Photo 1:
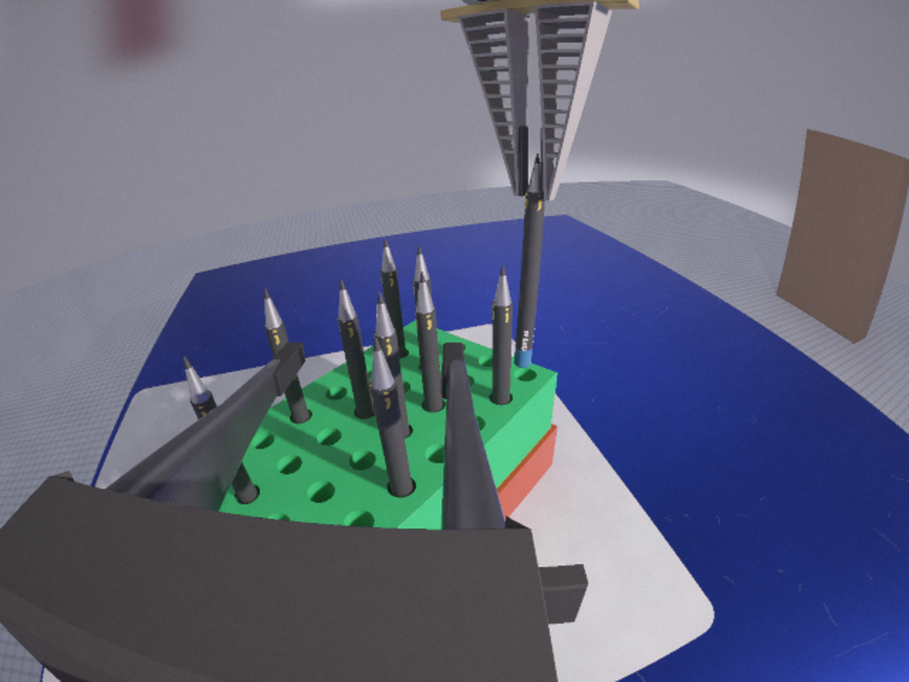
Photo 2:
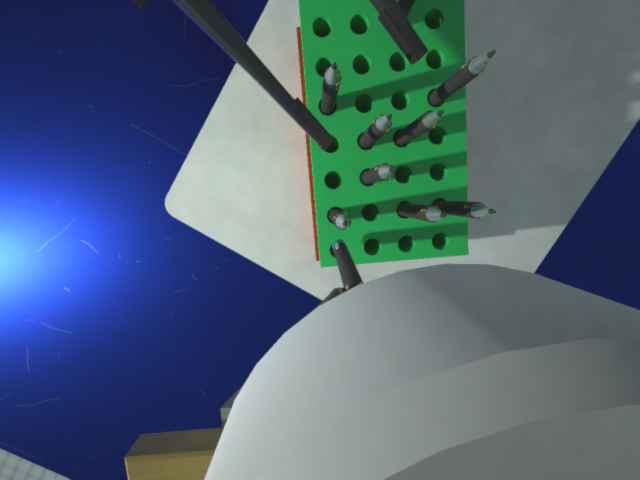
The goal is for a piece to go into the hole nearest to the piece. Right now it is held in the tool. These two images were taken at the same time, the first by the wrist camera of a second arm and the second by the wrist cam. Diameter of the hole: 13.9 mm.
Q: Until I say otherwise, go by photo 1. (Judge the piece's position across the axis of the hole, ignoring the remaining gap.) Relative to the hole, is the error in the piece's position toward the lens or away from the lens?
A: Toward the lens

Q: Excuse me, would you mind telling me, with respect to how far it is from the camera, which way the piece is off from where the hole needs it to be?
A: Too near the camera

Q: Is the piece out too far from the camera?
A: No

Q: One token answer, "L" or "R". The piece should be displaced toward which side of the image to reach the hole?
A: R

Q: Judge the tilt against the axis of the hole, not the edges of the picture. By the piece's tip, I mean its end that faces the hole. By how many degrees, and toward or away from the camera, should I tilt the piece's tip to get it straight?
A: 5 degrees, away from the camera.

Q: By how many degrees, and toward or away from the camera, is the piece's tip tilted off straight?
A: 5 degrees, toward the camera.

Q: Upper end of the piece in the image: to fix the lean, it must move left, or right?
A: left
